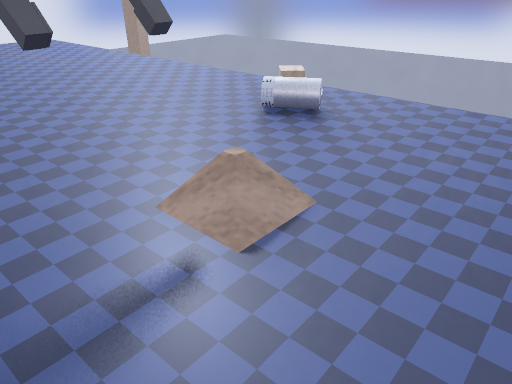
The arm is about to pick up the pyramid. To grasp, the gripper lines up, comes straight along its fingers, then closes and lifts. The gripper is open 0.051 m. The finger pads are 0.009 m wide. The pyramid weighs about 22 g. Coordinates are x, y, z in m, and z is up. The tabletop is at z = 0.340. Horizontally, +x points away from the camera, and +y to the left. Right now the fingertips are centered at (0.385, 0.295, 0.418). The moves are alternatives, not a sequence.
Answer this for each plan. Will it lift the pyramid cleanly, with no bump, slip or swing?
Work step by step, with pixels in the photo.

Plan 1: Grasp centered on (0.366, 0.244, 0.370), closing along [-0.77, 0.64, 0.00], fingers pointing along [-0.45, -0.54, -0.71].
Open fingertips: (178, 163) and (255, 132)
Their height above the table: 0.030 m
Way in: clear.
Between the pads: nothing. They close 0.002 m short of it.
Answer: No

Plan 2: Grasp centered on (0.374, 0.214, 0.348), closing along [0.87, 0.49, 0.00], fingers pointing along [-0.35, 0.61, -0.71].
Open fingertips: (257, 164) and (311, 202)
Their height above the table: 0.008 m
Way in: clear.
The fingers overlap it by 0.003 m from their tips.
They meet a corner or a slope.
That's too steep for friction to hold.
Answer: No
